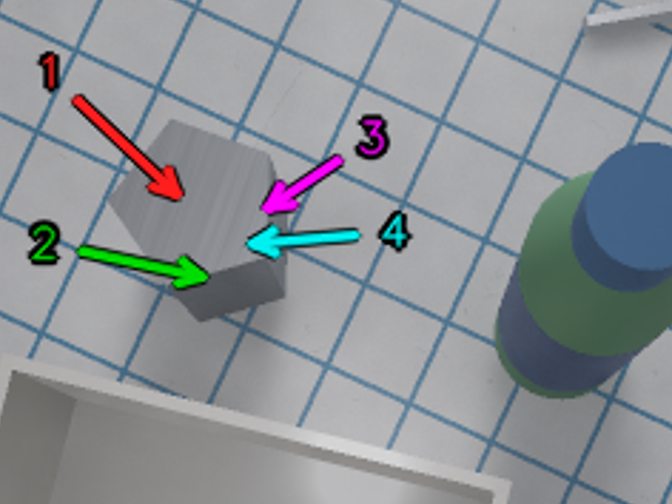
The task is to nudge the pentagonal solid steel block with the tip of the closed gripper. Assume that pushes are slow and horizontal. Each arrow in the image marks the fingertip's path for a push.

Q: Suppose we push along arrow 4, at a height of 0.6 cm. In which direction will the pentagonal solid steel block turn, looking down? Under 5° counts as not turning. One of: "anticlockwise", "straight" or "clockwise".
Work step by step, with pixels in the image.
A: The push goes from (355, 235) to (252, 243).
In the image, it goes mostly left.
The center of mass is at (211, 228). Projected to the push's height, it's at (221, 245).
The push's line passes through the center of mass.
Pushing left, through the center of mass, slides it with almost no turn.
Answer: straight
